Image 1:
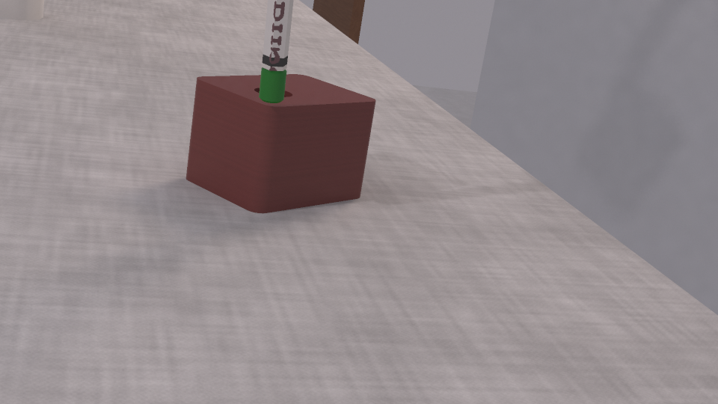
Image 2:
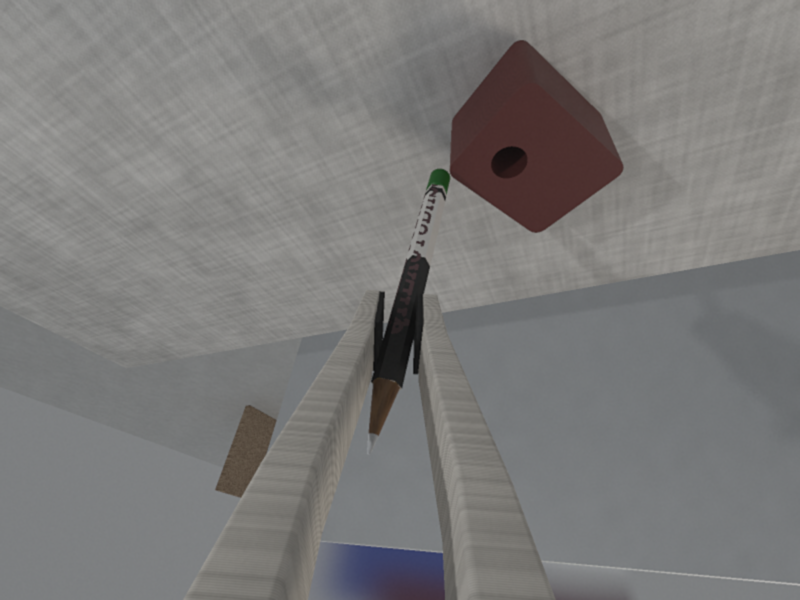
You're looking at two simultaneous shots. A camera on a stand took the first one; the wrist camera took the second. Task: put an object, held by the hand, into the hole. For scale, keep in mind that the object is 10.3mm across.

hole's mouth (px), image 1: (273, 92)
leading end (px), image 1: (271, 100)
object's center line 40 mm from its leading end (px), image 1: (280, 3)
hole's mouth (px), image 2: (509, 162)
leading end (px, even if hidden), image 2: (440, 176)
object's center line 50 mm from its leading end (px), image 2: (422, 244)
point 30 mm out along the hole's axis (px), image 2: (513, 201)
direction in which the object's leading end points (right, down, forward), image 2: [0.21, -0.78, 0.59]
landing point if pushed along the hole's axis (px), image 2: (440, 172)
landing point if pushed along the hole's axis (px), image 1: (270, 108)

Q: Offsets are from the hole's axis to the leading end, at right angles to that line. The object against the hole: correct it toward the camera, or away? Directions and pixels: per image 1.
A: away

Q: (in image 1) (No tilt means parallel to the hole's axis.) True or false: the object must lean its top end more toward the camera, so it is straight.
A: False

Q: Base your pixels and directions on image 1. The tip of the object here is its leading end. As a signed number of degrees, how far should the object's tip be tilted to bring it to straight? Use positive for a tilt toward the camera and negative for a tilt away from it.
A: +6°

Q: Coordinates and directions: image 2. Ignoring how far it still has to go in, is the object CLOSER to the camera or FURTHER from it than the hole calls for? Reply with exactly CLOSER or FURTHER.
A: FURTHER

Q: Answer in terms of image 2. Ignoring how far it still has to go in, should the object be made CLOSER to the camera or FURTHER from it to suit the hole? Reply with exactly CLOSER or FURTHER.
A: CLOSER
